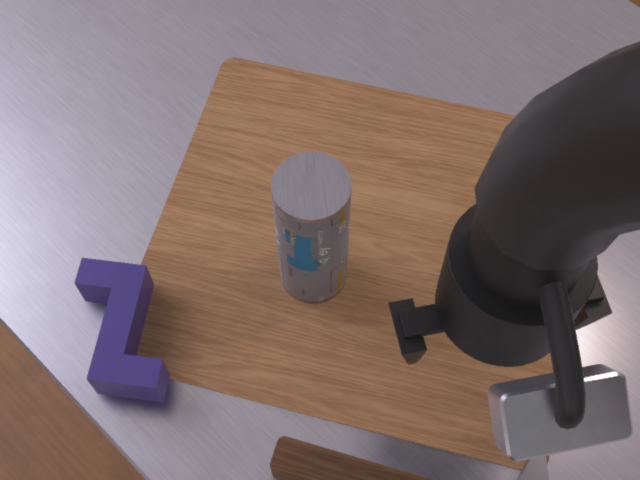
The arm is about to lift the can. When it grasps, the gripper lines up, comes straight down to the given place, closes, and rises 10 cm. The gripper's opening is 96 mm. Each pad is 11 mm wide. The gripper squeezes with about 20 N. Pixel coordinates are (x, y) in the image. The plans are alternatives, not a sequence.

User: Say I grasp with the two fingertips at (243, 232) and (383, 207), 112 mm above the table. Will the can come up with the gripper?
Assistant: Yes

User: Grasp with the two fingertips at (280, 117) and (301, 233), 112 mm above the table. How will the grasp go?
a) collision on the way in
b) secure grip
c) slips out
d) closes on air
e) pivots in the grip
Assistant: a

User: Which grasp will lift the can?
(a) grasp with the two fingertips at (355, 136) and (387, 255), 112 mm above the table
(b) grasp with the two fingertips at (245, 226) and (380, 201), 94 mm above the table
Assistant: (b)

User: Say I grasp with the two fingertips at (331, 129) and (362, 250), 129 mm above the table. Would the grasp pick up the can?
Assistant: No

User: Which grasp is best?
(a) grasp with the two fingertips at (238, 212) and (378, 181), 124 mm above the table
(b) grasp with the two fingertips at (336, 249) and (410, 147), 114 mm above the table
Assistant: (a)

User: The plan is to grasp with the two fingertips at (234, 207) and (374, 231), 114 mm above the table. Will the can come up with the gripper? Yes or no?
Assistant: Yes
